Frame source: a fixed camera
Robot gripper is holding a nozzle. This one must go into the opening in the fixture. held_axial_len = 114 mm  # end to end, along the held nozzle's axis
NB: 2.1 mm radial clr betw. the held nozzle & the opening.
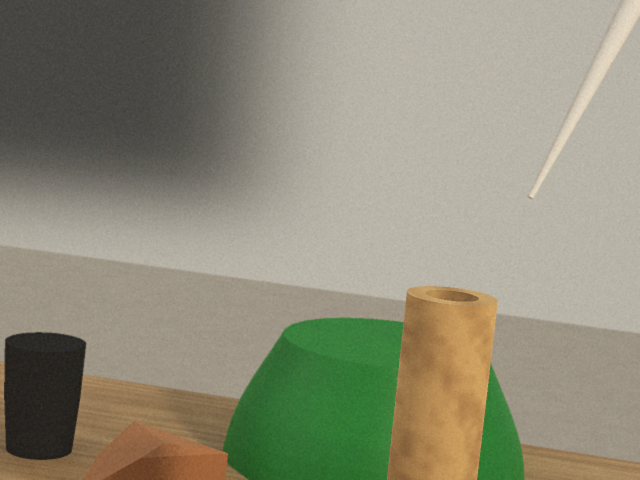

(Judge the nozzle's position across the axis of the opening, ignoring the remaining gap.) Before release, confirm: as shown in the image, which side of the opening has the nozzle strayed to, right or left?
Right

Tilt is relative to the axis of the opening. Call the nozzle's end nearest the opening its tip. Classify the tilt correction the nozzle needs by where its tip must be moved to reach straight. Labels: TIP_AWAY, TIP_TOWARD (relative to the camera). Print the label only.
TIP_AWAY

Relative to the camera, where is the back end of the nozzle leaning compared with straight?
Away from the camera

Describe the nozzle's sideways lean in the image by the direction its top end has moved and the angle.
Right, 21°

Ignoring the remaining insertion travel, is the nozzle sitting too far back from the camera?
Yes.
